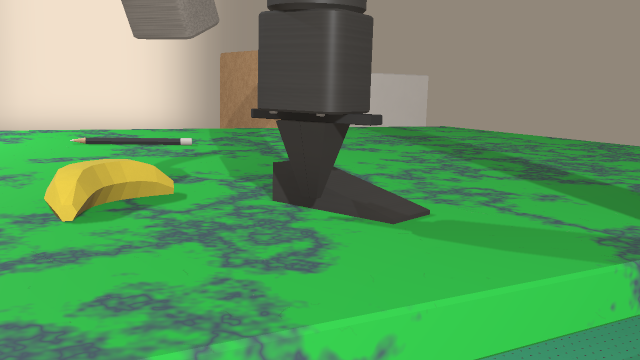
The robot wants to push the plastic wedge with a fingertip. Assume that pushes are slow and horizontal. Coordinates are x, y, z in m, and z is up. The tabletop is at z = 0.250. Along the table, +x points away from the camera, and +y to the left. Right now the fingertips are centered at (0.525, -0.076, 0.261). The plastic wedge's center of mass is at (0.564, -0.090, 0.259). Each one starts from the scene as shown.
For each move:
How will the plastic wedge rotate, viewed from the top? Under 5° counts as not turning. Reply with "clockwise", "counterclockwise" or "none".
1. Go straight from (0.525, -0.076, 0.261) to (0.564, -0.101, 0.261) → counterclockwise
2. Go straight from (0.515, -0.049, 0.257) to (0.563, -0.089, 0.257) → none
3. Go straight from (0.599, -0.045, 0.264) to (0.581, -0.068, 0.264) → none
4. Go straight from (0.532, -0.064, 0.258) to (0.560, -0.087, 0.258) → none
